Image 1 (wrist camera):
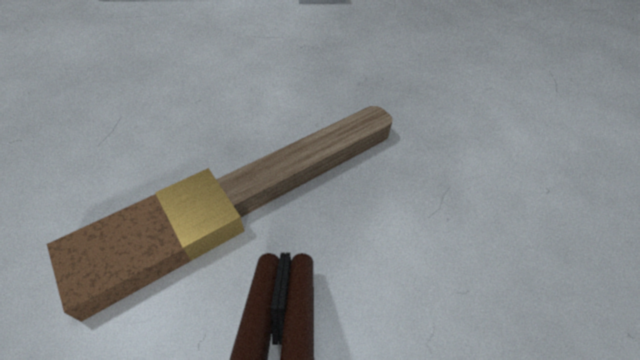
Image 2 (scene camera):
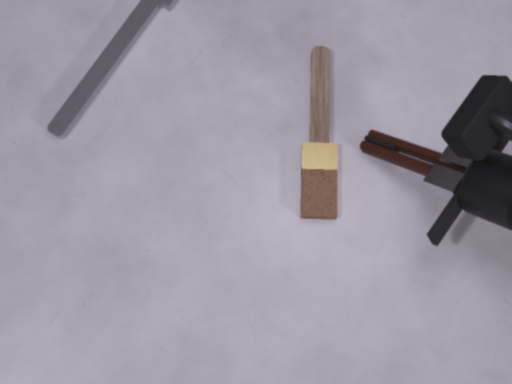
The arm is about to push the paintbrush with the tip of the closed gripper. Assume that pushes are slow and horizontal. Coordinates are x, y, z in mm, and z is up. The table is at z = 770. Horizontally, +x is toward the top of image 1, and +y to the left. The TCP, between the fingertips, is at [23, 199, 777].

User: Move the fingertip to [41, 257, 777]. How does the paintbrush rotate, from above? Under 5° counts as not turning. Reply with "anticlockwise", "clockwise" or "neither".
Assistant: clockwise

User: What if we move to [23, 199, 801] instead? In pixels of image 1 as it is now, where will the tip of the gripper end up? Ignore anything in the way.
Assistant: [282, 241]
